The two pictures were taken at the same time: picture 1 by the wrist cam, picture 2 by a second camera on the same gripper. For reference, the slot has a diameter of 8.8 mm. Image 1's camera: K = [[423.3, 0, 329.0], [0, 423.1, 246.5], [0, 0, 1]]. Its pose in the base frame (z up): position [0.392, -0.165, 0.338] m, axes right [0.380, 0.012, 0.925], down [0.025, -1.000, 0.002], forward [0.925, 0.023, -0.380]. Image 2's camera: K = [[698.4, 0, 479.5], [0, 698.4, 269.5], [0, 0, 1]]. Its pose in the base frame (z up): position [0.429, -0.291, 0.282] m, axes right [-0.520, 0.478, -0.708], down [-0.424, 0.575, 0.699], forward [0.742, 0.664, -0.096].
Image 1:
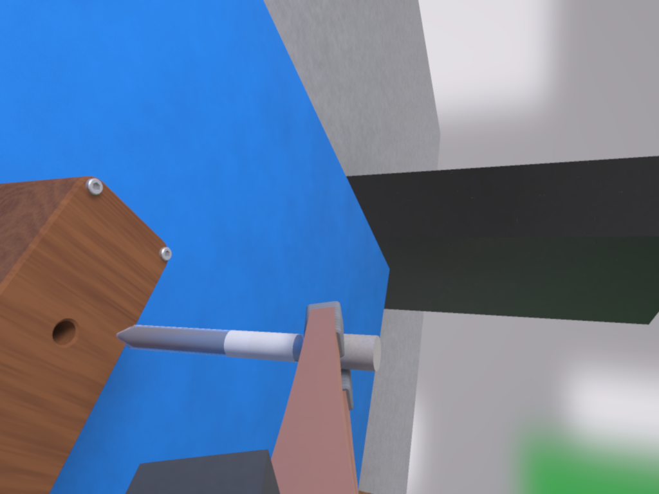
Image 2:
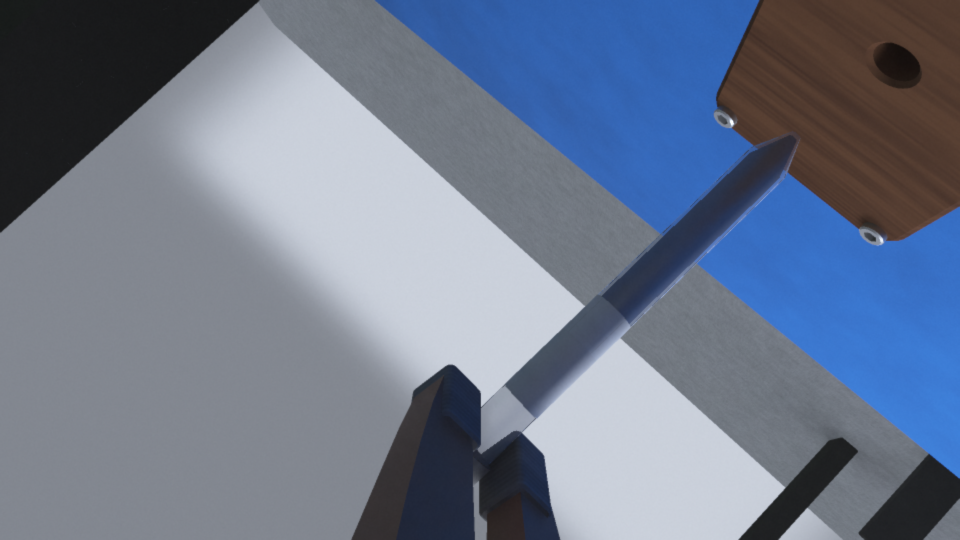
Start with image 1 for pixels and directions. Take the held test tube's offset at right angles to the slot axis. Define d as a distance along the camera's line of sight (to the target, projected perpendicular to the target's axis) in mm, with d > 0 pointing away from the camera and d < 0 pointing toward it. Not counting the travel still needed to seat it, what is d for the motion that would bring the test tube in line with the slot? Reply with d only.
-4.4

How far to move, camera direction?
4.4 mm toward the camera.

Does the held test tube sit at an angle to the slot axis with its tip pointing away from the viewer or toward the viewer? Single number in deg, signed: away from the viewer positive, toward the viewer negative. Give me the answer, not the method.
-2.5

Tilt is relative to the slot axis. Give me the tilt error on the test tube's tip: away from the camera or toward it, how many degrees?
Toward the camera, 2.5°

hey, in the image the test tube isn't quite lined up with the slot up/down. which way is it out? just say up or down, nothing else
up

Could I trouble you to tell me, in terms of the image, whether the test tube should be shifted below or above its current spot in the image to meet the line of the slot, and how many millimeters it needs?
Below, 1.1 mm

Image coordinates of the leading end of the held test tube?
(118, 335)

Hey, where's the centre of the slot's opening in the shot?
(66, 333)

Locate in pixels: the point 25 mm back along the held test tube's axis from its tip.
(176, 339)

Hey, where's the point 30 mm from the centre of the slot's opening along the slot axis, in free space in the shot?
(127, 340)

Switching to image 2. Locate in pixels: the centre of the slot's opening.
(892, 65)

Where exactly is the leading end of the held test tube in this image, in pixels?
(795, 135)

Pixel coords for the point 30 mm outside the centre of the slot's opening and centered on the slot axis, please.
(781, 180)

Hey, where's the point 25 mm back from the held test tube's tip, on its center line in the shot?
(698, 229)

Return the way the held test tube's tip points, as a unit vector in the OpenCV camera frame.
[0.72, -0.69, 0.05]

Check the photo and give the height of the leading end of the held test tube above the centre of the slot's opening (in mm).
20.5

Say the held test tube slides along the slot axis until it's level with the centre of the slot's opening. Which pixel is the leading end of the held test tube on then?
(869, 60)

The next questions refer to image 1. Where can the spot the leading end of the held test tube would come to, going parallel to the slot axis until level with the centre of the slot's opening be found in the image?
(77, 331)
